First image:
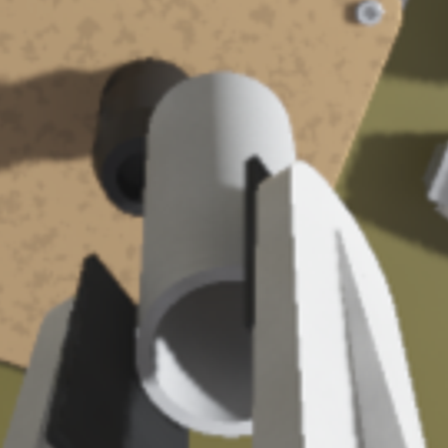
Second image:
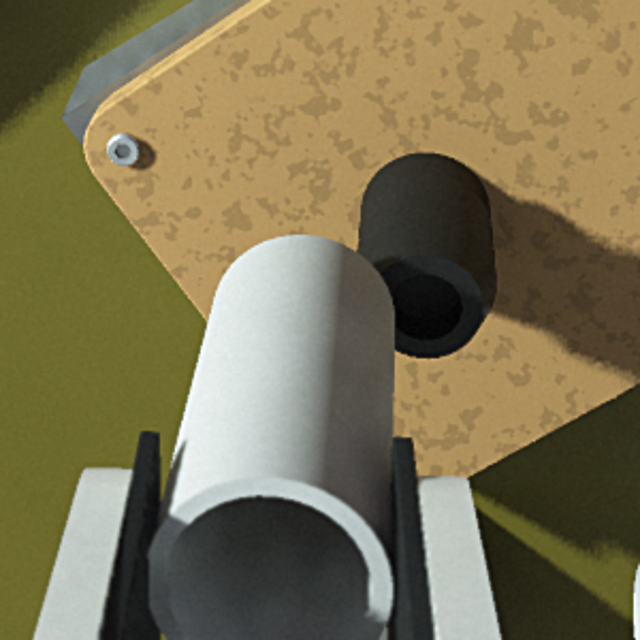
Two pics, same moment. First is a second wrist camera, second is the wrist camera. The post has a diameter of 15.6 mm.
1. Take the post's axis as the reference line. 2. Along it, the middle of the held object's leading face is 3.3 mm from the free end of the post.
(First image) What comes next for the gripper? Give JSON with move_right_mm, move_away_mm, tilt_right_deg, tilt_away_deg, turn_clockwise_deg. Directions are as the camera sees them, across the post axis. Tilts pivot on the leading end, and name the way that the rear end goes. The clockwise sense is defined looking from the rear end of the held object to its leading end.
{"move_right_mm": -10.1, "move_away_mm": 7.6, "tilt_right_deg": 0, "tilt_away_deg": -1, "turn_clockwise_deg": 0}

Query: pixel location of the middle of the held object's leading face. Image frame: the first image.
(219, 137)

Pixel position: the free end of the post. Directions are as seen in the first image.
(144, 177)

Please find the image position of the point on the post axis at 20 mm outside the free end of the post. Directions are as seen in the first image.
(139, 252)

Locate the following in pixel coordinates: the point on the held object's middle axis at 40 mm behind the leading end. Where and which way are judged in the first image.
(229, 310)

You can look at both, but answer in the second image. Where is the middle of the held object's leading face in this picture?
(303, 318)

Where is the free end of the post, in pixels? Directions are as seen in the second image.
(425, 307)

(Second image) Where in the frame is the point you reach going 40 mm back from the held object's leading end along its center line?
(274, 534)

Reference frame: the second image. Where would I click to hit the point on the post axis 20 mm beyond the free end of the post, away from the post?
(425, 403)

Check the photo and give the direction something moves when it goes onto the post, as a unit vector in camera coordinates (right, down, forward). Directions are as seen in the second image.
[0.11, -0.31, 0.94]

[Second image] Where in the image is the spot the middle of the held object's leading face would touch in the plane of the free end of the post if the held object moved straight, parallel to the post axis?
(305, 304)

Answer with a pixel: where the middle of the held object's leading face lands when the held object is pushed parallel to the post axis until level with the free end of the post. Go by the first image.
(218, 127)

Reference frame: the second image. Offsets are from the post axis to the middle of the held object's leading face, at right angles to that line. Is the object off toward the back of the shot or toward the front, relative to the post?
Toward the back
